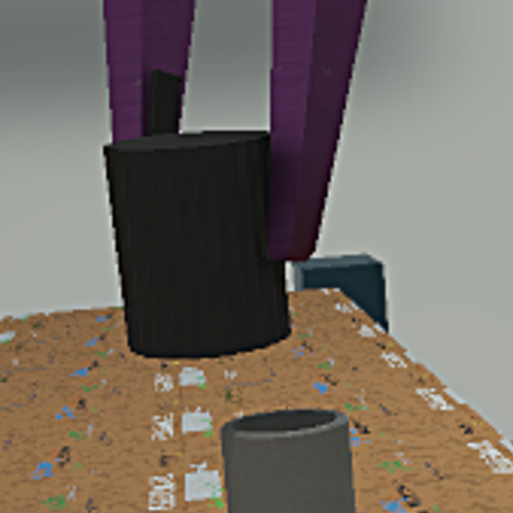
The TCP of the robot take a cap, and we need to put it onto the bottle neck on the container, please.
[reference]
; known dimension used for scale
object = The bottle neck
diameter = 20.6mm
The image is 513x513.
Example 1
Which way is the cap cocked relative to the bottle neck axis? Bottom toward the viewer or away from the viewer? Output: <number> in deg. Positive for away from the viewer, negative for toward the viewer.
+5.0
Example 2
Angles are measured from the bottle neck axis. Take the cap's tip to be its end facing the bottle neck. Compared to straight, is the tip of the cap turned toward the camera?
No
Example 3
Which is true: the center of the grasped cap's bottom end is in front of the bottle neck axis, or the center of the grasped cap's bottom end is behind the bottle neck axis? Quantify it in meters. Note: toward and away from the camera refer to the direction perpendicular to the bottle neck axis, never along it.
Hard to tell from this view: somewhere between 0.0010 m behind and 0.0120 m behind. I'd look again from closer, or from another side.
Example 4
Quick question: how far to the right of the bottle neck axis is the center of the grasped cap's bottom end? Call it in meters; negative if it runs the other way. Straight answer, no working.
-0.0104
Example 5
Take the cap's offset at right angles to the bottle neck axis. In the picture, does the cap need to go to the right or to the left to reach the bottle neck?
It needs to go to the right.
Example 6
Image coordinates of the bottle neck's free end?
[284, 421]
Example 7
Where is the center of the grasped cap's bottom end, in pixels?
[210, 339]
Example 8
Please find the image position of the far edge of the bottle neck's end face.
[282, 409]
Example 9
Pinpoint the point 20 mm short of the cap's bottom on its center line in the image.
[196, 213]
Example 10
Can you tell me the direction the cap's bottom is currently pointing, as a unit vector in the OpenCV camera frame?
[0.06, 0.96, 0.28]
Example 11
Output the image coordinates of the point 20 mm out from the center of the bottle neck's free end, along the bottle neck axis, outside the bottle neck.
[273, 296]
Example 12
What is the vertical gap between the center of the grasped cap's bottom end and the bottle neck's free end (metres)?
0.0138
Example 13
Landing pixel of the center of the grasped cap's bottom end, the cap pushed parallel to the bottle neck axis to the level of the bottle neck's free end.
[218, 424]
